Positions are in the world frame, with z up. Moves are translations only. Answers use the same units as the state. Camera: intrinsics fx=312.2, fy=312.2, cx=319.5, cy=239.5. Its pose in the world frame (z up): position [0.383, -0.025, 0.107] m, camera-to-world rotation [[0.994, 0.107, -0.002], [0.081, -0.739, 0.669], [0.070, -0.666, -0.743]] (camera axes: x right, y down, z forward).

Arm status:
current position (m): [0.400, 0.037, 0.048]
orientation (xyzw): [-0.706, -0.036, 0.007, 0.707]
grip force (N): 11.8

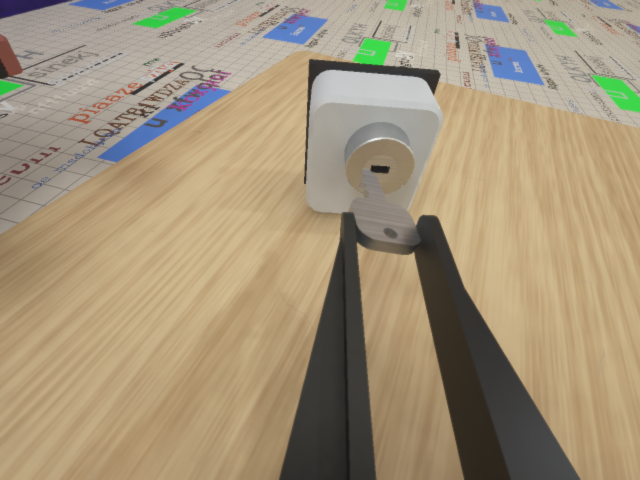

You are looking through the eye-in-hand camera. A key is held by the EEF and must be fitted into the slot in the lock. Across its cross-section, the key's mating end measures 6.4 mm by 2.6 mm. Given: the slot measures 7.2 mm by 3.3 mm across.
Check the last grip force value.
11.8 N
